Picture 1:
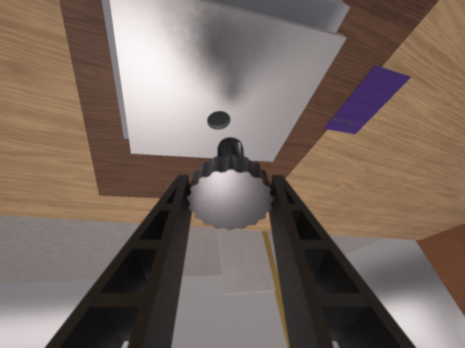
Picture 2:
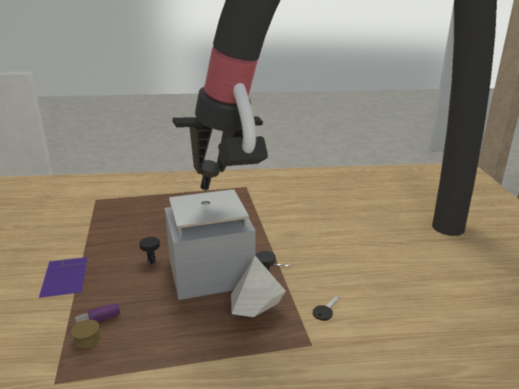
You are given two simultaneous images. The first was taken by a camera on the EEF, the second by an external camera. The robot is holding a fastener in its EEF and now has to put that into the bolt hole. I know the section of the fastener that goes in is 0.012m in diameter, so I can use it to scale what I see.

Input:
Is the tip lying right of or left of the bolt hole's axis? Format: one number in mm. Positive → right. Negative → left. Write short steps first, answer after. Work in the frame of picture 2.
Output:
Tip at (204, 187), bolt hole at (205, 203)
Gap along the axis ≈ 25.3 mm
Pushed straight in, it lands at (205, 205)
Its miss has a component of 0.4 px left
Scale that way ≈ 0.75 px/mm
Offset = 0.4 / 0.75 = 0.5 mm
Answer: -0.5
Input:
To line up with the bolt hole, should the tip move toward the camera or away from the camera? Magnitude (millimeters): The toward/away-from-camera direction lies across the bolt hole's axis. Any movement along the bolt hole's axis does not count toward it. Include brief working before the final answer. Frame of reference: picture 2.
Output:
Picture 2: tip at (204, 187), bolt hole at (205, 203)
Picture 1: tip at (230, 147), bolt hole at (218, 120)
Let g be the gap along the axis, d the offset away from picture 2's camera, and s the offset to the right in picture 2
s ≈ -0.5 mm
In picture 2 it looks 19.9 mm out along the axis: 0.89 g + 0.46 d = 19.9
In picture 1 it looks 3.1 mm across the axis (right is positive): -0.48 d - 0.88 s = 3.1
Solving: g = 25.2 mm, d = -5.5 mm
Answer: Away, 5.5 mm
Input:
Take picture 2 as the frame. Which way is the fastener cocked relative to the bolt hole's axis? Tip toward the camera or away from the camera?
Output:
Away
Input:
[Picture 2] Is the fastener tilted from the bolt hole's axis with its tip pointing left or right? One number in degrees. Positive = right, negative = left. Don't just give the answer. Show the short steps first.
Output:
Tip at (204, 187)
30 mm back along its center line: (208, 169)
If it were straight, that would be at (203, 166)
The difference has a component of 5.3 px right
At about 0.79 px/mm, that's 5.3 / 0.79 = 6.7 mm
Its tail end leans asin(6.7 / 30) = 13° that way, so its tip points left
Answer: -13
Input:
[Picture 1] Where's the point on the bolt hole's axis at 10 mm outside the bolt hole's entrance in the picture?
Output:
(221, 133)
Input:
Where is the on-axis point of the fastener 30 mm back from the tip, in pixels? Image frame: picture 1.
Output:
(230, 193)
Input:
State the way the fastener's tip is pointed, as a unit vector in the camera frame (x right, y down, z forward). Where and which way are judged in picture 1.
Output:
[0.00, -0.63, 0.77]
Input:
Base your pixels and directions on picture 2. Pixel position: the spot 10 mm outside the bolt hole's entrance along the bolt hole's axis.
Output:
(205, 196)
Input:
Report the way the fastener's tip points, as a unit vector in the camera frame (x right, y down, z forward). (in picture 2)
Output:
[-0.25, 0.80, 0.55]
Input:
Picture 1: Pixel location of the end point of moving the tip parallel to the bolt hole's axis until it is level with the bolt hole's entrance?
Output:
(223, 112)
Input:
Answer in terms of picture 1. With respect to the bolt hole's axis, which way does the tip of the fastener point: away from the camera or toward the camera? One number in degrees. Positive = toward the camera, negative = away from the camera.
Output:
-15
